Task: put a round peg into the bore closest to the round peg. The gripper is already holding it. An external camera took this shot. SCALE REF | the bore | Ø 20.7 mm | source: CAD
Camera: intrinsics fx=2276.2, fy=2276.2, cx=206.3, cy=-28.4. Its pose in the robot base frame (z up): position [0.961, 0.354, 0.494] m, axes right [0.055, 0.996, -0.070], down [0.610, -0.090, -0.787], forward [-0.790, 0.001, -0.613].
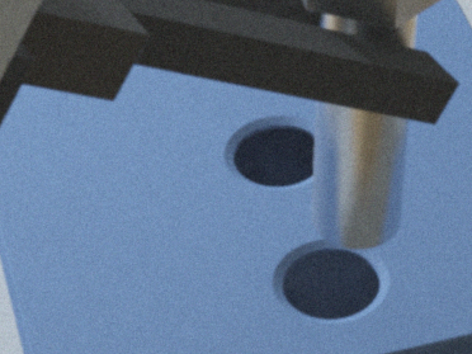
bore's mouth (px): (330, 280)
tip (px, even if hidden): (355, 223)
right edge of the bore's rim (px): (380, 278)
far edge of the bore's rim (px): (329, 245)
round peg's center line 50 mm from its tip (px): (367, 39)
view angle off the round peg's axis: 44.1°
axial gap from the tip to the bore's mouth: 18.5 mm

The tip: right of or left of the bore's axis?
right

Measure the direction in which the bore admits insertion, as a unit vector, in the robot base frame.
[0.00, 0.00, -1.00]

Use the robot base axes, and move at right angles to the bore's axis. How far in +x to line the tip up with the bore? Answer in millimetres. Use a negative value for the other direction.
-2.7

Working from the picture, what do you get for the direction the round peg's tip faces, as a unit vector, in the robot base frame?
[-0.04, -0.07, -1.00]

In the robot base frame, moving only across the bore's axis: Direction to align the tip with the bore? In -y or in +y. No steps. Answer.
-y

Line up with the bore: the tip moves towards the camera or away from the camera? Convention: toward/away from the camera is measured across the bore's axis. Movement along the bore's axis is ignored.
away

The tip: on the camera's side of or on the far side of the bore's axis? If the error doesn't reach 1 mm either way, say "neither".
camera's side

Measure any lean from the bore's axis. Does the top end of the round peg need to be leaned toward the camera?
No

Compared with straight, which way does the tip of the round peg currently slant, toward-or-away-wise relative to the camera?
Away from the camera

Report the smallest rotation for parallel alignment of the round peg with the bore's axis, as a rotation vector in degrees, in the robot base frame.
[4, -2, 0]
